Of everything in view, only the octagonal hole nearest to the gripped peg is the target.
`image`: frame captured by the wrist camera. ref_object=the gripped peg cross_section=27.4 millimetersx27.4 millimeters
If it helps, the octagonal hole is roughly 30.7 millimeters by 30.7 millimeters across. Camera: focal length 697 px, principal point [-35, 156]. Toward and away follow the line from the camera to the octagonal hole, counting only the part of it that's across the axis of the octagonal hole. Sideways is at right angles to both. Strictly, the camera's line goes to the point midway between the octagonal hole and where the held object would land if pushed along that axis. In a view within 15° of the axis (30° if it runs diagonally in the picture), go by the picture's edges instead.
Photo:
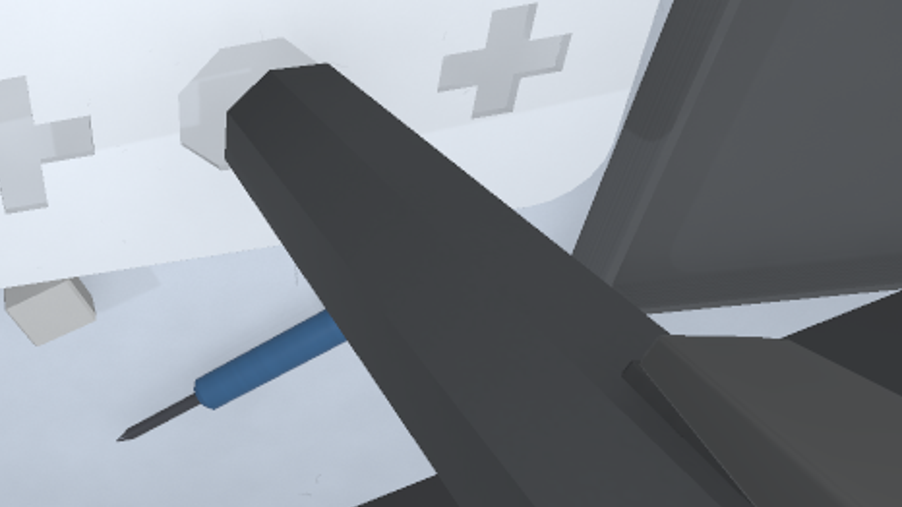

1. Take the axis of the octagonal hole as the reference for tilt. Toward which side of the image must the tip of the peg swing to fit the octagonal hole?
Right

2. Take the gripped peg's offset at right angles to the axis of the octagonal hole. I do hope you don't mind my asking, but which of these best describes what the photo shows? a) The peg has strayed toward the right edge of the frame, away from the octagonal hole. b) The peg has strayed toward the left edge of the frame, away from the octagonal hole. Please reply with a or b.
a

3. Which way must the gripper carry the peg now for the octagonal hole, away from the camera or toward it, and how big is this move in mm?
Toward the camera, 4.6 mm.

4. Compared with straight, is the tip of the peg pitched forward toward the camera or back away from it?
The tip is pitched back away from the camera.
